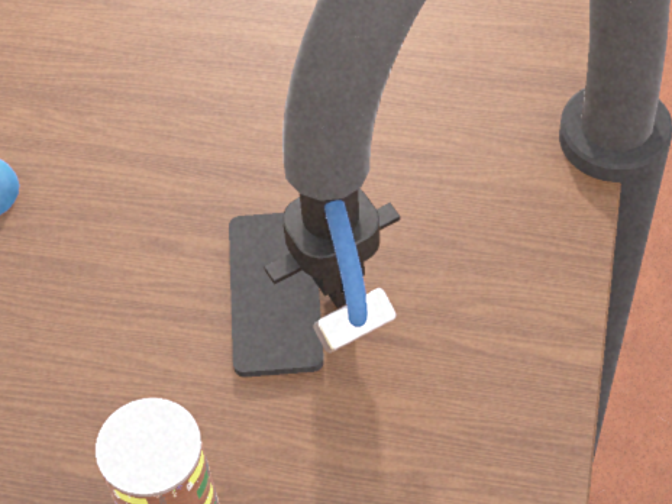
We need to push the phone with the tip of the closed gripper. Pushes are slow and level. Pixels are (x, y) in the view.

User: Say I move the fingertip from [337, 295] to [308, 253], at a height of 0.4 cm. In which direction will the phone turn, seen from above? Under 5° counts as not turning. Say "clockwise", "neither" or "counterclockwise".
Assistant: counterclockwise

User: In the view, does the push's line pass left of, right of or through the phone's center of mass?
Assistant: Right of it
